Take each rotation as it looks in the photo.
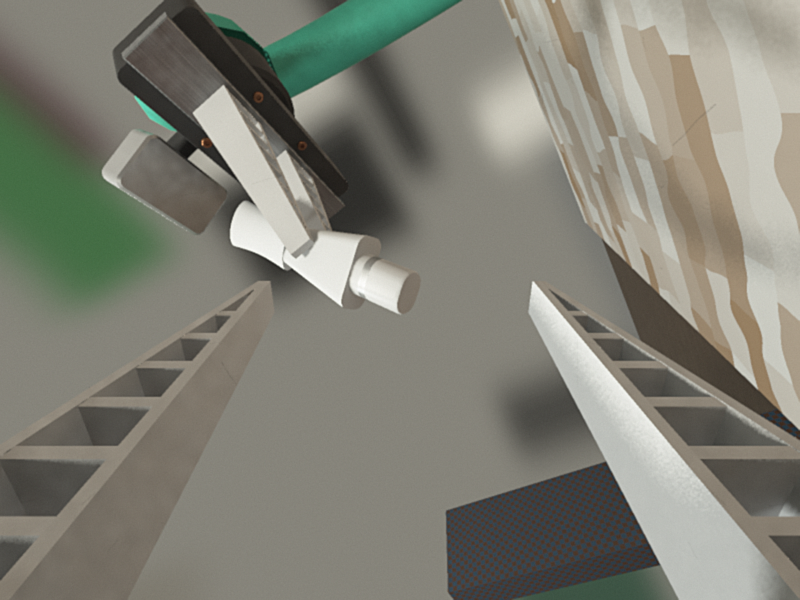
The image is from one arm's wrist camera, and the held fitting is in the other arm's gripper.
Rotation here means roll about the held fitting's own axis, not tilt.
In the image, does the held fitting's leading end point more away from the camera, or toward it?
Toward

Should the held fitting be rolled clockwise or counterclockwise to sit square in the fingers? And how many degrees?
Clockwise, 21°

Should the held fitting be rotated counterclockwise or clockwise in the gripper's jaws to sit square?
Clockwise
